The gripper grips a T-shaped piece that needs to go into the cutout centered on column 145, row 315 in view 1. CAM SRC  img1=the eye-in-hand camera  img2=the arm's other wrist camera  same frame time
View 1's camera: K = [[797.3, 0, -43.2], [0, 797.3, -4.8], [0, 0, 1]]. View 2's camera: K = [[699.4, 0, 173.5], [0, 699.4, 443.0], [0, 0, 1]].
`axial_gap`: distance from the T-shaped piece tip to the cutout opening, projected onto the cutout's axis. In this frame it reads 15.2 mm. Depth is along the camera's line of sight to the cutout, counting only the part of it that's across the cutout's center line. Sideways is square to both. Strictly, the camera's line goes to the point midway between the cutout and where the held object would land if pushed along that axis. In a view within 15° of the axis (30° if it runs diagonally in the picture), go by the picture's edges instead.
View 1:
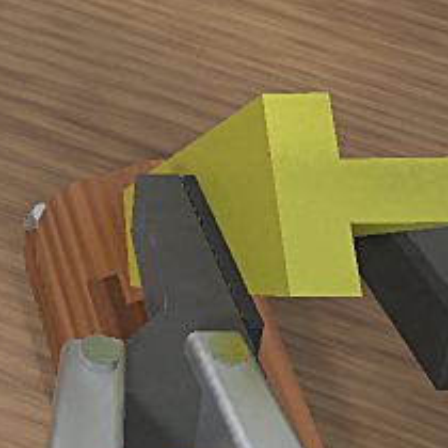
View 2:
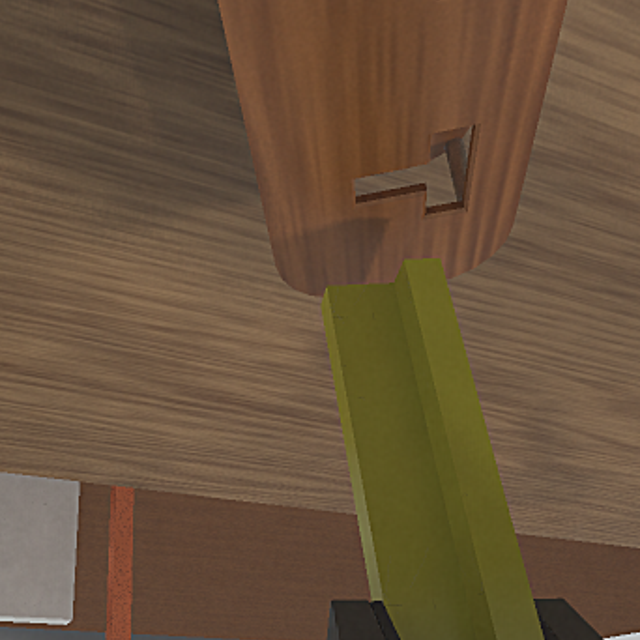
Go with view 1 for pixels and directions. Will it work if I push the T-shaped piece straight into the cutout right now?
Not yet. Tilt the T-shaped piece's tail end 3 degrees to the right, pivoting on its tip. Turn it 15 degrees anticlockwise, as seen from its tail end. Shift the T-shaped piece 5.2 mm to the left and 19.2 mm toward the bottom of the picture. Then guide it straight in.
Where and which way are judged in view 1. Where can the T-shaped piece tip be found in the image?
(172, 237)
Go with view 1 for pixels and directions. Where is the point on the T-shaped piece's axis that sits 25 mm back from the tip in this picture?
(195, 231)
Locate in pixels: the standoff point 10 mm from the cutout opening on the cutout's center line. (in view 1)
(154, 316)
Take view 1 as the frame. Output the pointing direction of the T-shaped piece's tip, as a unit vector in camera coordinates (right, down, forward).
[0.05, 0.33, 0.94]
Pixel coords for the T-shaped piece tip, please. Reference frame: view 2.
(373, 293)
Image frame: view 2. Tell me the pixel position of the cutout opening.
(411, 183)
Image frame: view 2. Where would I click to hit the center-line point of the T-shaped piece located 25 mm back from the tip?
(393, 385)
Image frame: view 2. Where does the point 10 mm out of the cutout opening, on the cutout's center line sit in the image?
(418, 218)
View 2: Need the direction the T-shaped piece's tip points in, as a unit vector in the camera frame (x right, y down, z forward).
[-0.05, -0.90, 0.43]
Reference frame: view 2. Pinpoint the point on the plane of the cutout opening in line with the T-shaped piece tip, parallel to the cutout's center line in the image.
(365, 242)
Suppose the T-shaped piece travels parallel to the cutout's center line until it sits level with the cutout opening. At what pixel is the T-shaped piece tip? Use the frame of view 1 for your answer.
(159, 240)
